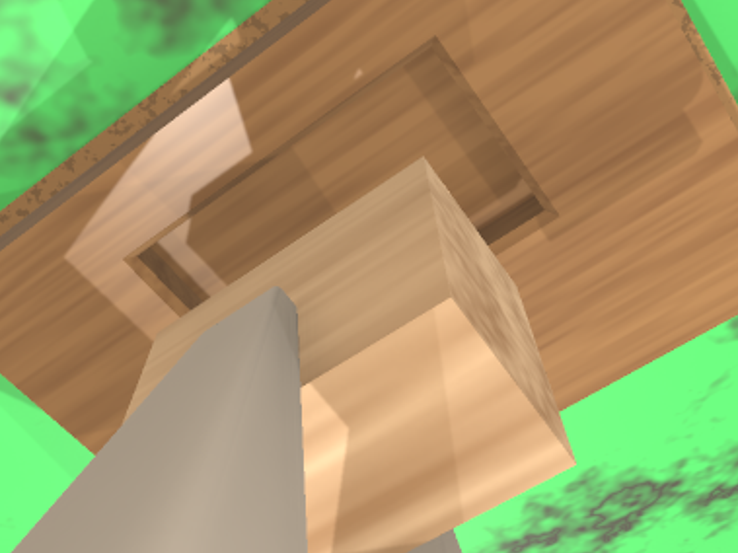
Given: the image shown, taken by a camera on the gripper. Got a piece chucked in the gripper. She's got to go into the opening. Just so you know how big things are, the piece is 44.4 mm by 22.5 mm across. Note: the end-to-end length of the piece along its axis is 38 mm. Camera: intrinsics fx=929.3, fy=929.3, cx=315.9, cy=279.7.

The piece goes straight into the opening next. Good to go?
No. Swing the piece's back end 3° right and 4° to the far side, pivoting on its leading end. Move the piece 5 mm to the near side. Then slide it straight in.

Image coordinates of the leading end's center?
[333, 310]

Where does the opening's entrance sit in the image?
[339, 237]

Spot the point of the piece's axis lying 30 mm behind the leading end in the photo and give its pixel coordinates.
[326, 442]

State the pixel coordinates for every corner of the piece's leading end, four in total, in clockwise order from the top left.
[157, 332], [423, 156], [516, 286], [256, 440]

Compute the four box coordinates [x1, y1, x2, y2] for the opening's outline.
[135, 49, 547, 390]

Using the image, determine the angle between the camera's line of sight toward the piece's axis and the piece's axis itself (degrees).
29°

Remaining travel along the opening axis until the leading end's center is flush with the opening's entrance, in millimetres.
12 mm

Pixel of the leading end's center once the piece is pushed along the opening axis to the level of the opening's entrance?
[330, 267]

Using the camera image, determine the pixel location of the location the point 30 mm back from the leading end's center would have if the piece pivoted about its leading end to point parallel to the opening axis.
[341, 458]
